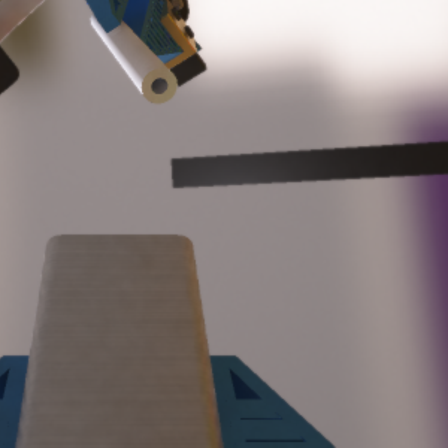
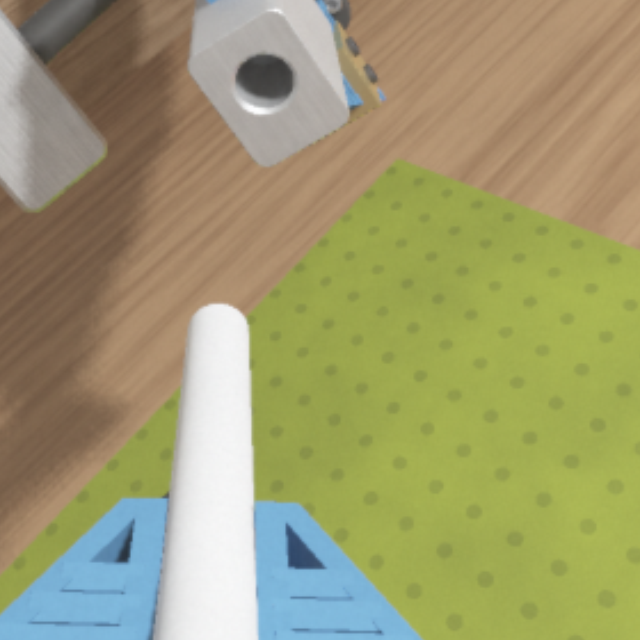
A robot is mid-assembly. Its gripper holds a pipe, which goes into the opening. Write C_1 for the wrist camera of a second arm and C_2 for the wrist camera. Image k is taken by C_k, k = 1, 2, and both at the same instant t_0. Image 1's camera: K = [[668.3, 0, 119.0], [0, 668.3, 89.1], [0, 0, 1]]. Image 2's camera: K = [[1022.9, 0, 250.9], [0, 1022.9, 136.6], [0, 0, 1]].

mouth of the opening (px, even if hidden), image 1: [109, 278]
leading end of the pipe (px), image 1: [159, 86]
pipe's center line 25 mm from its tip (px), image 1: [135, 57]
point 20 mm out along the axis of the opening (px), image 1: [110, 209]
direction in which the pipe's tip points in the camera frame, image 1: [0.20, 0.31, -0.93]
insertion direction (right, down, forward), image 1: [0.00, 0.44, -0.90]
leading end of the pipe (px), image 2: [218, 332]
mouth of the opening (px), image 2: [264, 83]
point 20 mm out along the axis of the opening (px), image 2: [266, 137]
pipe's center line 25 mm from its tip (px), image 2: [214, 422]
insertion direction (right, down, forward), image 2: [-0.01, -0.45, 0.89]
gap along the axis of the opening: 45.0 mm
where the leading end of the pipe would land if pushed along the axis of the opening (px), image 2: [223, 173]
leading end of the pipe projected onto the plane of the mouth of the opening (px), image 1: [174, 206]

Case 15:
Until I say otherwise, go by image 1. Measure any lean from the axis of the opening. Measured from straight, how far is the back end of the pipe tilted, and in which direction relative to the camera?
7.6°, away from the camera

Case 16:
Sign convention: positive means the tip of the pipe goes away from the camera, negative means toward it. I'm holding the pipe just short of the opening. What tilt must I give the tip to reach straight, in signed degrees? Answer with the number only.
7.6

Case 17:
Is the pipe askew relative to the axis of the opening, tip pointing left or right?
right

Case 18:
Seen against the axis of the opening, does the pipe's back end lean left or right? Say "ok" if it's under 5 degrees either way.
left

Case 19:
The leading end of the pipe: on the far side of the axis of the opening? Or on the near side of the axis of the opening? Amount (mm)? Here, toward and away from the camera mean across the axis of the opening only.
14.9 mm to the near side

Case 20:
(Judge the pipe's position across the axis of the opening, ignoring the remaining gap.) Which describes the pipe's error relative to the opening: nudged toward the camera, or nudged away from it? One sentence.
It's nudged toward the camera.
